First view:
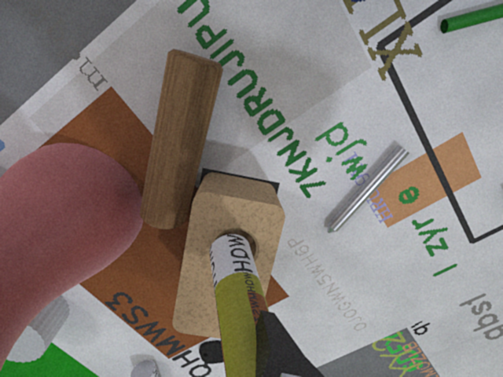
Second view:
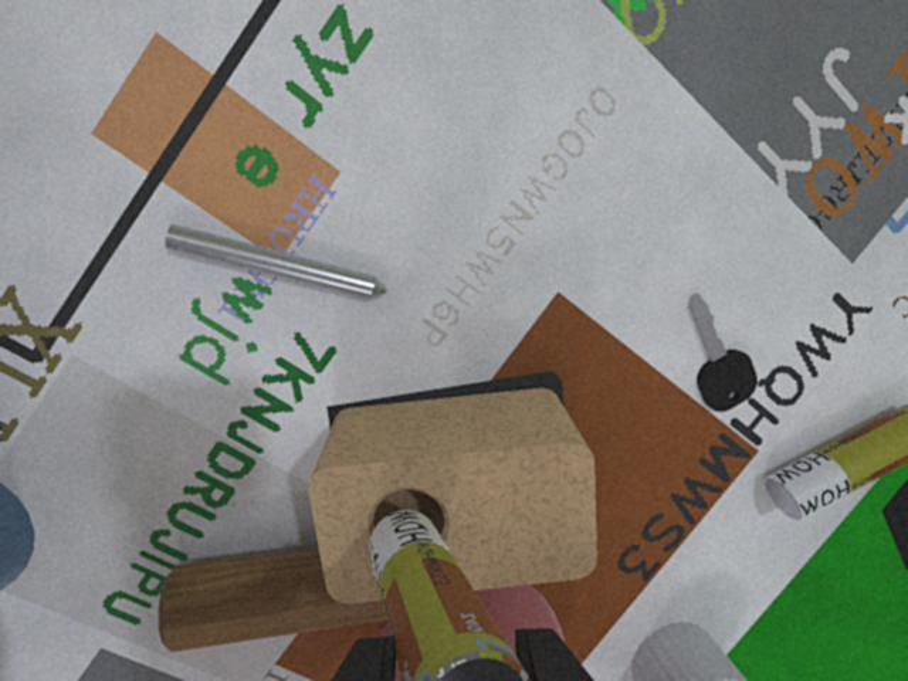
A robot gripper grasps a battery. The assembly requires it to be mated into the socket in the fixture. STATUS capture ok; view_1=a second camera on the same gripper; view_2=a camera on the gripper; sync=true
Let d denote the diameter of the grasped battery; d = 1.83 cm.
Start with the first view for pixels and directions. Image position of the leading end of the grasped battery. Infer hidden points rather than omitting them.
[229, 249]

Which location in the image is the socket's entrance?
[235, 249]

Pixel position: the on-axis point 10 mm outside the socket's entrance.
[235, 260]

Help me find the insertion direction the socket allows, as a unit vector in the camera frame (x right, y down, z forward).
[-0.03, -0.26, 0.96]

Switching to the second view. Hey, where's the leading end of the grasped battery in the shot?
[403, 544]

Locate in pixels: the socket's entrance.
[408, 524]

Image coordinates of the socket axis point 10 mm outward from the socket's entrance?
[407, 548]

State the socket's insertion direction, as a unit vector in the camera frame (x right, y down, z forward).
[-0.03, -0.26, 0.96]

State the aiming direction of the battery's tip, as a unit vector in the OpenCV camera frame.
[-0.25, -0.01, 0.97]

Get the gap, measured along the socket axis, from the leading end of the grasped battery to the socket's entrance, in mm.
3.9

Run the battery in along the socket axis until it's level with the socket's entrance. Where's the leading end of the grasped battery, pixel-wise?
[404, 535]

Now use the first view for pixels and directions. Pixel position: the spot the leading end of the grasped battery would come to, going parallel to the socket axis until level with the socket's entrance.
[229, 245]

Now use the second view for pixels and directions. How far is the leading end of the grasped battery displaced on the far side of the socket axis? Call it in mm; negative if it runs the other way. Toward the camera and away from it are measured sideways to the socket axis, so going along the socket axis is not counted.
+3.5

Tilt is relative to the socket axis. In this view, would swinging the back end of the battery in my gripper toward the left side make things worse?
No

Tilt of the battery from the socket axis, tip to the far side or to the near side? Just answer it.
far side

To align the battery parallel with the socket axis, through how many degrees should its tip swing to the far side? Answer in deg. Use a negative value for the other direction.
-16
